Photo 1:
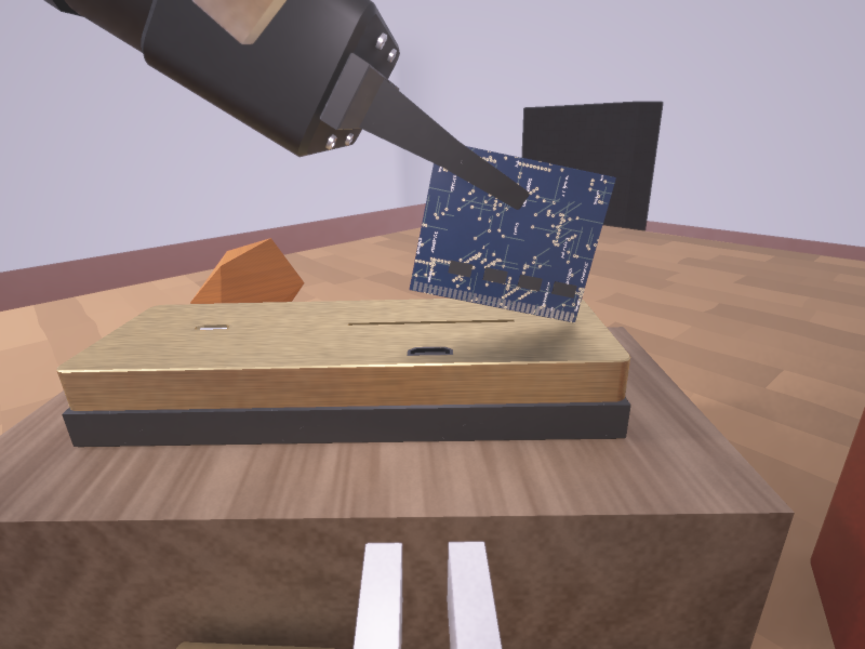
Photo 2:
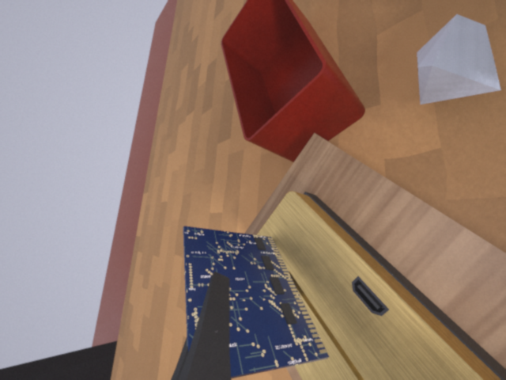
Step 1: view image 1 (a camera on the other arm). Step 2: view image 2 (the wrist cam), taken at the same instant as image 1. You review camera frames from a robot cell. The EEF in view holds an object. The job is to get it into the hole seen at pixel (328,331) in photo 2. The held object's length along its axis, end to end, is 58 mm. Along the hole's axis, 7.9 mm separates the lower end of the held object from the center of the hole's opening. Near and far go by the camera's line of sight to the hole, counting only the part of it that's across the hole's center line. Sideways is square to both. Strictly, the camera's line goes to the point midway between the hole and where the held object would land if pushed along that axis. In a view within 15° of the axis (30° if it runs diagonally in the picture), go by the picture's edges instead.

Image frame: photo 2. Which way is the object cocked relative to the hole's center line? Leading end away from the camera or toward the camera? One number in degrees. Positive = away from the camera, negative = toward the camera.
-12
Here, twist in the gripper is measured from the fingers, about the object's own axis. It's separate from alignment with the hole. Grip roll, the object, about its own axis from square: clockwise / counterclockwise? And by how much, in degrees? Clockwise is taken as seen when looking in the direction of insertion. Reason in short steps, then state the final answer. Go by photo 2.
Across its leading end, its midline runs from (272, 239) to (326, 354)
Square in the fingers, that would run from (271, 239) to (327, 353)
So it's rolled about 1° clockwise
Answer: 1° clockwise
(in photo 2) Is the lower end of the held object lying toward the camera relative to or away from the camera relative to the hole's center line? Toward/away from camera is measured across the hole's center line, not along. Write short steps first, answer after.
Photo 2: leading end at (293, 284), hole at (328, 331)
Photo 1: leading end at (492, 306), hole at (430, 322)
Let g be the gap along the axis, d the offset away from photo 2's camera, and s the offset downward in photo 2
s ≈ -24.8 mm
In photo 2 it looks 4.8 mm out along the axis: 0.55 g + 0.83 d + 0.14 s = 4.8
In photo 1 it looks 5.7 mm out along the axis: 0.93 g + 0.35 d + 0.14 s = 5.7
Solving: g = 8.1 mm, d = 4.6 mm
Answer: Away
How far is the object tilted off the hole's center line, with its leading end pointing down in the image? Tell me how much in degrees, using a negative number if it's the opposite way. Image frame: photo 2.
9
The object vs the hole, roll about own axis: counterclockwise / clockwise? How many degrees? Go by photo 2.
1° clockwise
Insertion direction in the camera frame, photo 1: [0.03, 0.93, 0.38]
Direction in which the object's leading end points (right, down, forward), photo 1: [-0.20, 0.95, 0.24]
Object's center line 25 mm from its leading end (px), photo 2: (253, 283)
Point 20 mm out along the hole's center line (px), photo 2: (305, 343)
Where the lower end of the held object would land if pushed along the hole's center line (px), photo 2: (301, 282)
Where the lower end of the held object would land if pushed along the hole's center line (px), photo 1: (491, 324)
